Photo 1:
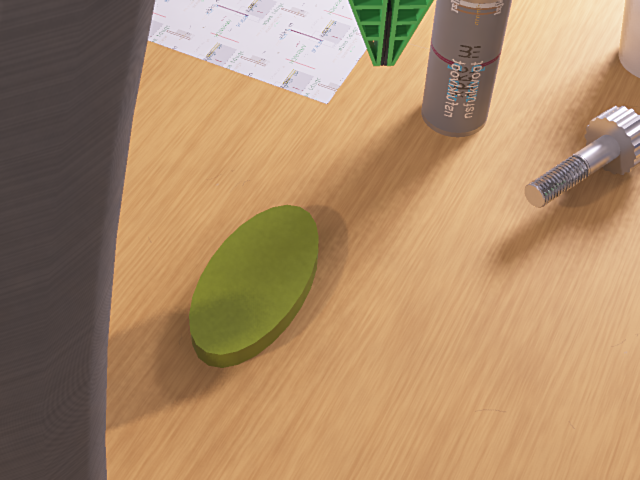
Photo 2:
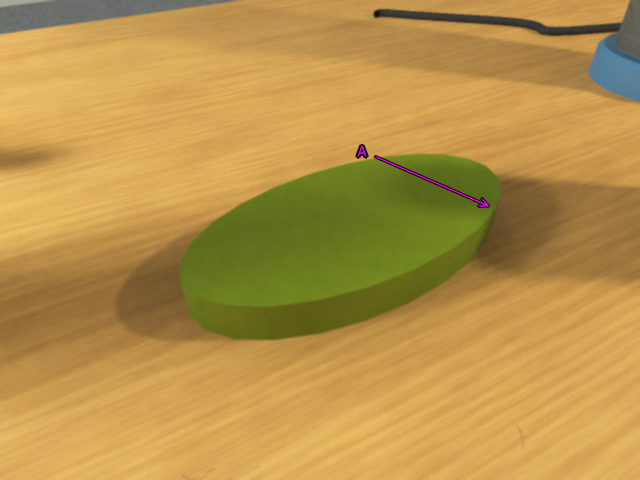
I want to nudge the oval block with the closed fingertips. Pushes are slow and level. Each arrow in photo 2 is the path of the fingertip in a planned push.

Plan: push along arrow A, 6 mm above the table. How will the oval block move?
It slides, and turns clockwise by about 30° (seen from above).
